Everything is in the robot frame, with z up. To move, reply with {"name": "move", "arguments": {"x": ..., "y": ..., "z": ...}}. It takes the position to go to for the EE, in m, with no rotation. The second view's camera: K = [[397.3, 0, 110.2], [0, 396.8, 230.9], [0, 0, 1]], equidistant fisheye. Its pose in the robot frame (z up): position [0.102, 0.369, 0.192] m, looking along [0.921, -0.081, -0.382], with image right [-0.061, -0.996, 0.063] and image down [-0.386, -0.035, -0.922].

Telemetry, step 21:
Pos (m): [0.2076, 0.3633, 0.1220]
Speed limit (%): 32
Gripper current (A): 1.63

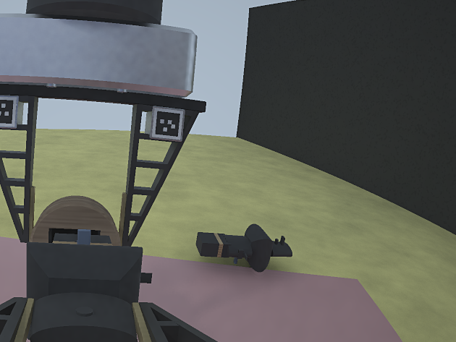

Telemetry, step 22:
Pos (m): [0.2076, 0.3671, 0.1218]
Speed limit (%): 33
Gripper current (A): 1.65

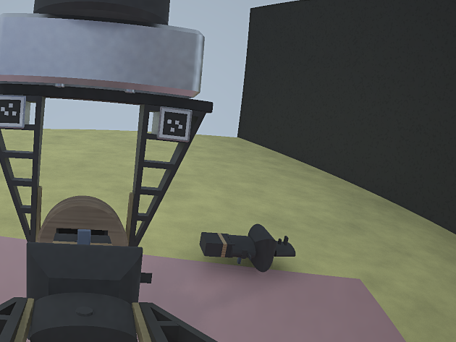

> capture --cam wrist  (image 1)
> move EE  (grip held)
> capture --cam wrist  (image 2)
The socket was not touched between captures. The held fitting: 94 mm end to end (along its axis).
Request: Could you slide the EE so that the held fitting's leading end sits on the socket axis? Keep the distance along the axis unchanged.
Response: {"name": "move", "arguments": {"x": 0.2076, "y": 0.3671, "z": 0.1218}}
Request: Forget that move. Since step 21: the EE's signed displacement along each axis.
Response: [0.0000, 0.0038, -0.0002]
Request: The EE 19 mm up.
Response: {"name": "move", "arguments": {"x": 0.2076, "y": 0.3671, "z": 0.1408}}
